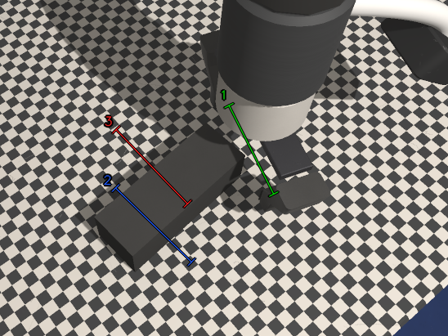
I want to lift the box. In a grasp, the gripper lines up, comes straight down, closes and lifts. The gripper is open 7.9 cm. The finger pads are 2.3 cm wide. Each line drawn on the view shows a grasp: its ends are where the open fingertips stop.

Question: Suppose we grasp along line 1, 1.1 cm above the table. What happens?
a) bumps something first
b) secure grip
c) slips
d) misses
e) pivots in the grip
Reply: d
